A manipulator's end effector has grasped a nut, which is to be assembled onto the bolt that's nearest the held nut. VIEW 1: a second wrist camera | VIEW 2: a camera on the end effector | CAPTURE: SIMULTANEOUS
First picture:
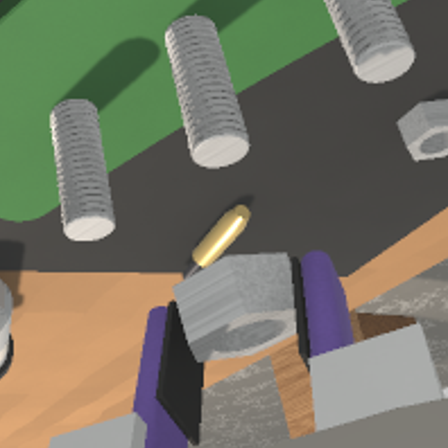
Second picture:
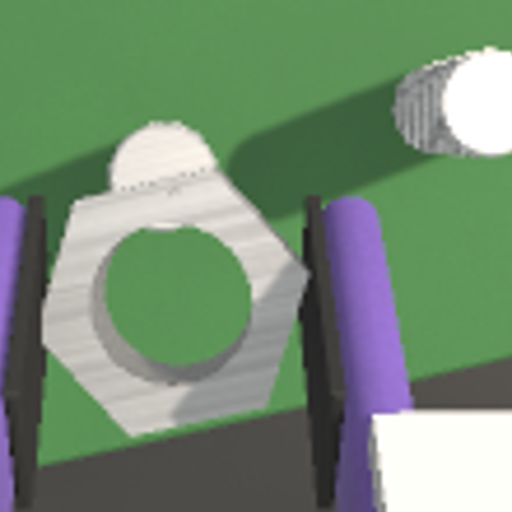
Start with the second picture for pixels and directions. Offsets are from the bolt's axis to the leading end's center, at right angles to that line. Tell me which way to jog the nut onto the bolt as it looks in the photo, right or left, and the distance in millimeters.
Left, 2 millimeters
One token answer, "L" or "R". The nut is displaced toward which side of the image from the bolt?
R
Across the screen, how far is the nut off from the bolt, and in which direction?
2 mm to the right
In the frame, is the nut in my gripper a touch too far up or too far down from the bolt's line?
down
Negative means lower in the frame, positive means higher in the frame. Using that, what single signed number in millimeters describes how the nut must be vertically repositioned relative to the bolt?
+9 mm
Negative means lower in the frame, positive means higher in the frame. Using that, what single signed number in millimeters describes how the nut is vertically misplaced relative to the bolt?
-9 mm
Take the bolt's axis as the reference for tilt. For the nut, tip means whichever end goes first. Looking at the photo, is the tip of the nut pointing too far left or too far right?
It's pointing too far right.
